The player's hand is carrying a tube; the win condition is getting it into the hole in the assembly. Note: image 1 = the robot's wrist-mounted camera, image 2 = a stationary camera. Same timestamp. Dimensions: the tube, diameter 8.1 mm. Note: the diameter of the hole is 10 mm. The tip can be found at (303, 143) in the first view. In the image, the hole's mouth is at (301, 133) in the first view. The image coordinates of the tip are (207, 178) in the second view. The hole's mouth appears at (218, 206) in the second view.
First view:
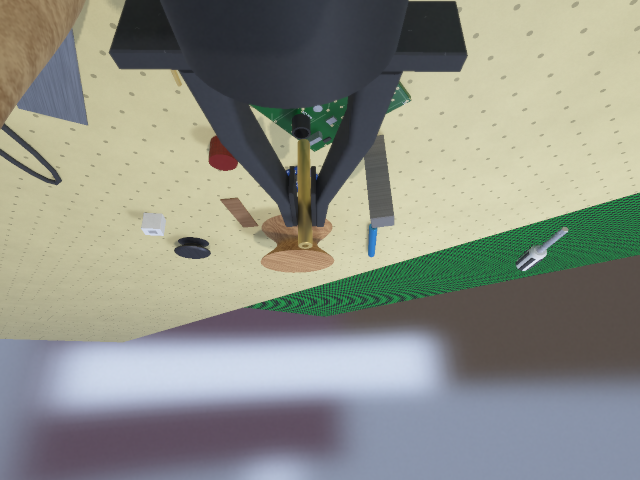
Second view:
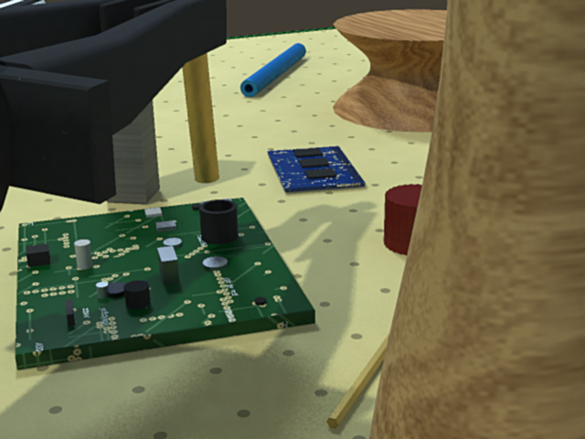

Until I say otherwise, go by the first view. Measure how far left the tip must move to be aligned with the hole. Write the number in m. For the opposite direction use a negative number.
0.001

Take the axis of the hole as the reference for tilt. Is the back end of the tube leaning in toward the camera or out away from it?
toward

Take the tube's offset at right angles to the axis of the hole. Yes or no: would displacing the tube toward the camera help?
No
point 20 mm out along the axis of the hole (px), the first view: (301, 158)
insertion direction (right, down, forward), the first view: [-0.04, -0.93, 0.37]
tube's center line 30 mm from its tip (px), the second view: (197, 90)
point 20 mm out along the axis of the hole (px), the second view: (215, 149)
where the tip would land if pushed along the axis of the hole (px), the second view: (208, 209)
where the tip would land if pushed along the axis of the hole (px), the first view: (303, 129)

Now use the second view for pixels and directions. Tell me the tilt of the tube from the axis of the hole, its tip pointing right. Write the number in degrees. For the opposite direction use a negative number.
2

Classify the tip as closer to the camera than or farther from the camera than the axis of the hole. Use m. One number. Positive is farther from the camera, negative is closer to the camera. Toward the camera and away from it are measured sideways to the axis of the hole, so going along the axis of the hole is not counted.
-0.003

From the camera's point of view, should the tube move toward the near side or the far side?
Toward the far side.
